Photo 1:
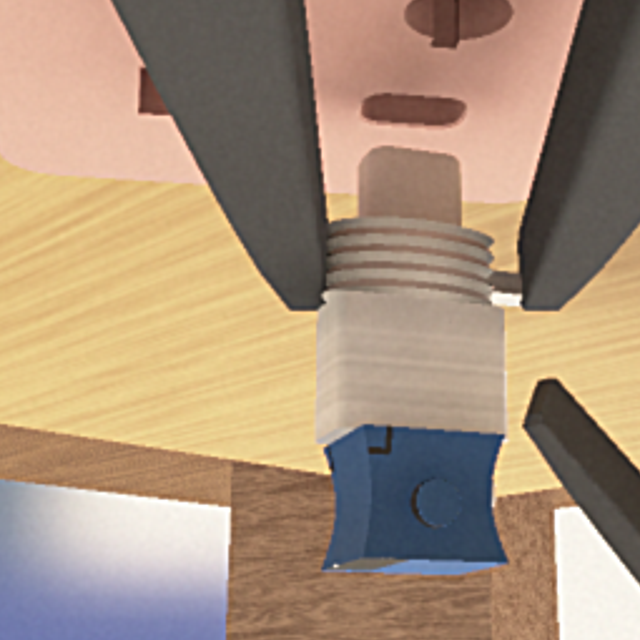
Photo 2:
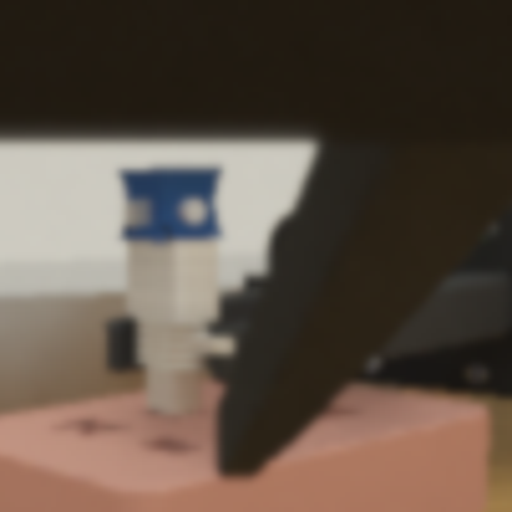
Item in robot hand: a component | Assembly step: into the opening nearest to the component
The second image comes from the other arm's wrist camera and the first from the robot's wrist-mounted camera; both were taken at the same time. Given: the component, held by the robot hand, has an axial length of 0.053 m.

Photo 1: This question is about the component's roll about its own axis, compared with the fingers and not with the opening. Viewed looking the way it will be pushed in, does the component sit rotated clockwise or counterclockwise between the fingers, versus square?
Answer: clockwise
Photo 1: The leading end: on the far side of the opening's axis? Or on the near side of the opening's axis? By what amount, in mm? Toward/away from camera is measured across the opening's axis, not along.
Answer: Near side, 2 mm
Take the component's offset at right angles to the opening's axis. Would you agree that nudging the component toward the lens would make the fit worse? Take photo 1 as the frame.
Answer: Yes
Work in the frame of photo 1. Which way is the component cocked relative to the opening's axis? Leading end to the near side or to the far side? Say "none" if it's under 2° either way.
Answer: none
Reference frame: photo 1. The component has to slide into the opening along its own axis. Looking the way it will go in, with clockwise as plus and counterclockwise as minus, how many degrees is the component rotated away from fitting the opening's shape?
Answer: +10°
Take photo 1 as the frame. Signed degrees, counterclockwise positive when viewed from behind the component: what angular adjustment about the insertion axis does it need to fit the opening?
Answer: +10
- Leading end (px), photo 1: (409, 161)
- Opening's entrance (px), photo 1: (412, 111)
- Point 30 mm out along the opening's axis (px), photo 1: (414, 323)
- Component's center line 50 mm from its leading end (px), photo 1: (412, 542)
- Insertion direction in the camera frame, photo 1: [0.00, -0.95, 0.32]
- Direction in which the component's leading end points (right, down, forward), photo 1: [0.00, -0.95, 0.32]
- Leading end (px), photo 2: (173, 409)
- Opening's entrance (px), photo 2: (171, 445)
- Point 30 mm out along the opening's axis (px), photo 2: (169, 311)
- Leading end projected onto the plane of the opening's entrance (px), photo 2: (173, 443)
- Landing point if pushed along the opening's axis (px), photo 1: (409, 106)
